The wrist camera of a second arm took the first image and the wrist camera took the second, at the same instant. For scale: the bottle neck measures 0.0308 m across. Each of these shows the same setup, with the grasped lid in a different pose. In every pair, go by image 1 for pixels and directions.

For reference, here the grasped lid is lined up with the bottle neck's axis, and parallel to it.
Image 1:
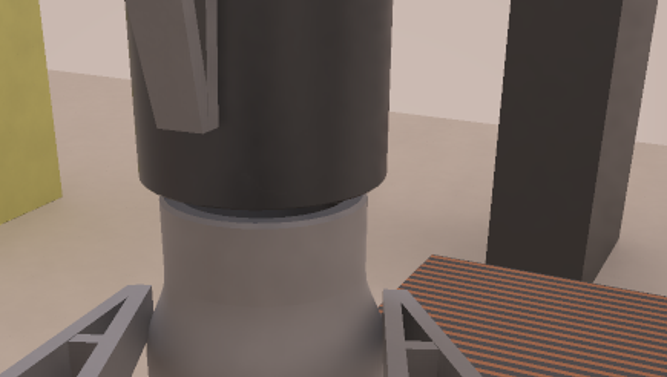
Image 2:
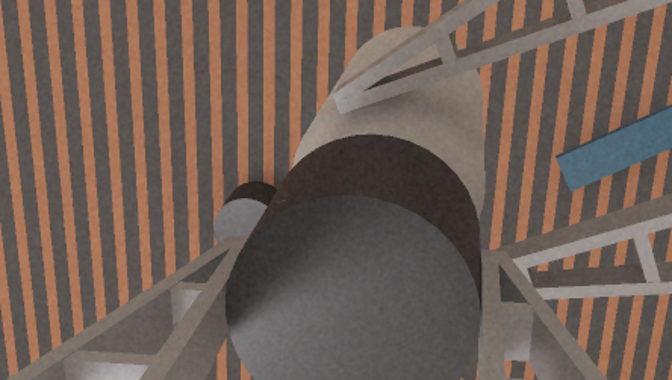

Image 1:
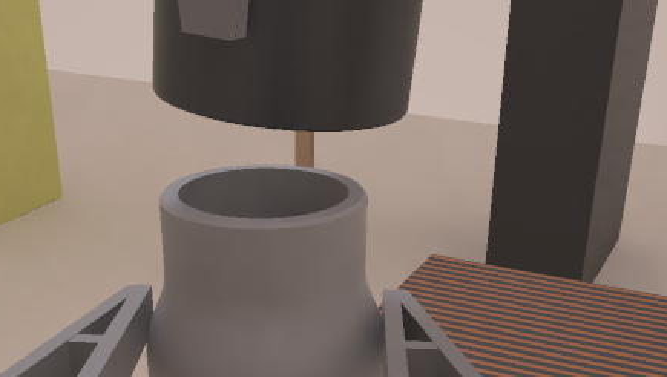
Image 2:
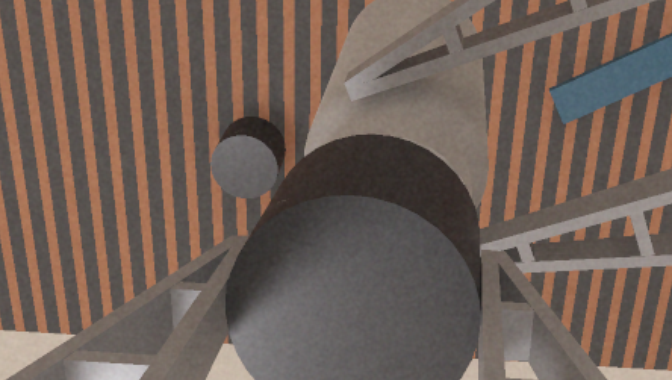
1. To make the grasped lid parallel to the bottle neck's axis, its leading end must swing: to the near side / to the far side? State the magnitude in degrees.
near side, 1°

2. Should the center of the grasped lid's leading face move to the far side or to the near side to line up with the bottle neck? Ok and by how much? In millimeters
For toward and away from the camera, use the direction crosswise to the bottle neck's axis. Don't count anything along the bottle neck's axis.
near side, 0.3 mm

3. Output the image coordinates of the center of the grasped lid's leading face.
(281,97)

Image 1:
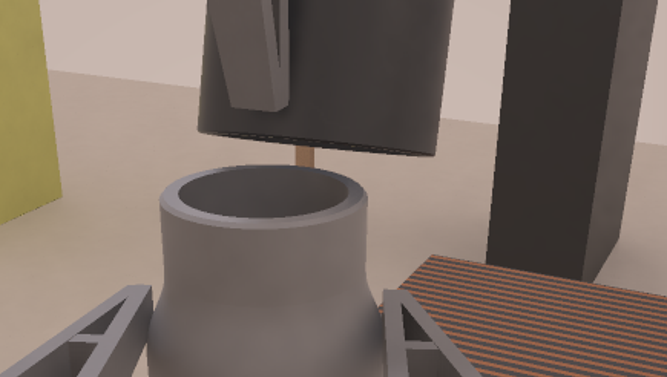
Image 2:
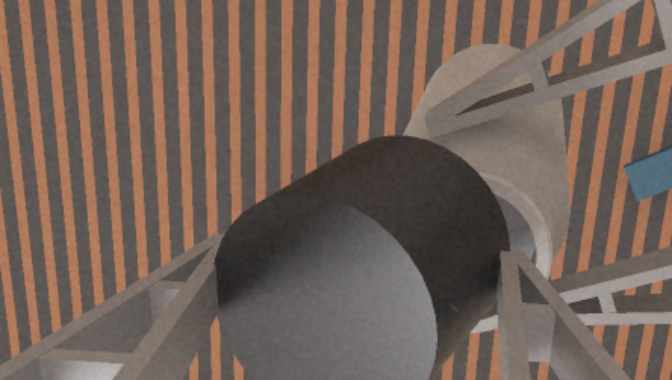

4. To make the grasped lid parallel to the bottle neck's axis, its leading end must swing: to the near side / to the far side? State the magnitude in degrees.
far side, 15°

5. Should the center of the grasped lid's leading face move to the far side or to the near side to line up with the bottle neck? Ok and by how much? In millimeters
near side, 6.4 mm

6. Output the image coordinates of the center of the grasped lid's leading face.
(316,145)

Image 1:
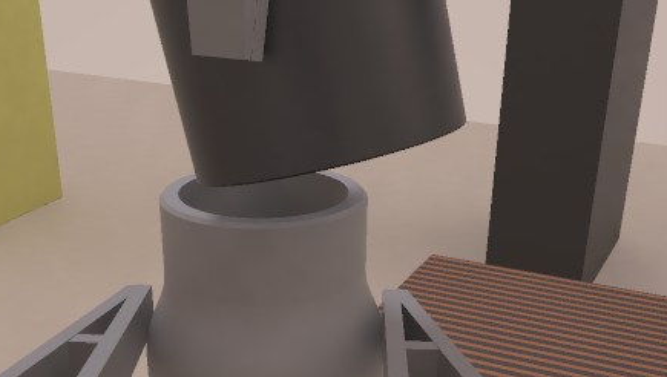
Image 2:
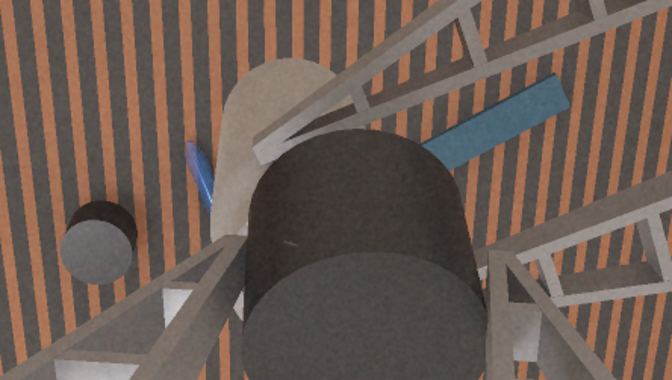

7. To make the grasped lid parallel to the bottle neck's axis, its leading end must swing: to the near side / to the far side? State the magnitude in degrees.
far side, 9°

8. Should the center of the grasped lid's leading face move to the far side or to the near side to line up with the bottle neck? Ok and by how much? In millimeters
far side, 12.8 mm

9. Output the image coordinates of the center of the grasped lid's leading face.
(330,151)

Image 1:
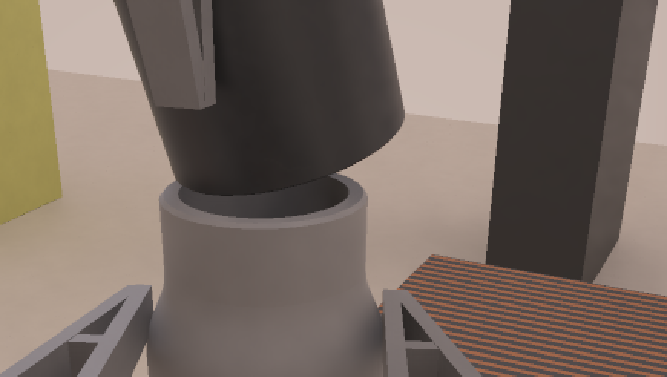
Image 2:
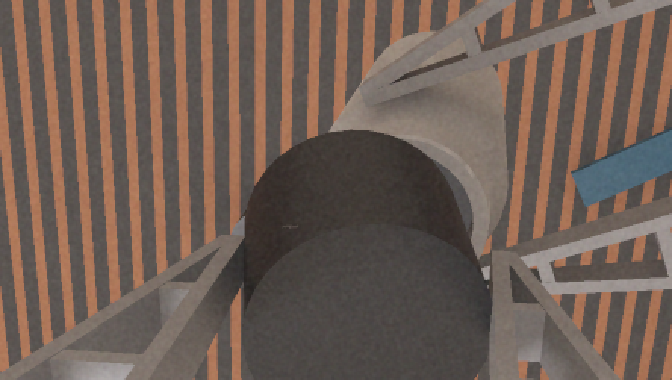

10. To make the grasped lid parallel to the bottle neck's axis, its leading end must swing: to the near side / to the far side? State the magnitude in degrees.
near side, 7°

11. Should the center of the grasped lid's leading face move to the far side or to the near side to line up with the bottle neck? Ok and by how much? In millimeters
near side, 6.9 mm

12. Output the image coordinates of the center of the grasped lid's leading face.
(288,140)
